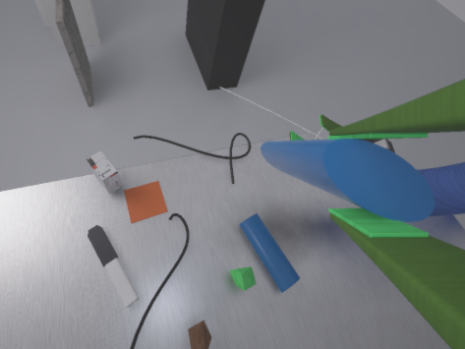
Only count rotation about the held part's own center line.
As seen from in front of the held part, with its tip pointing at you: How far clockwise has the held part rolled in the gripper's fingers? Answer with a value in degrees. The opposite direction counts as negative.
-31

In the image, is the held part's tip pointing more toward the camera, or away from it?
away
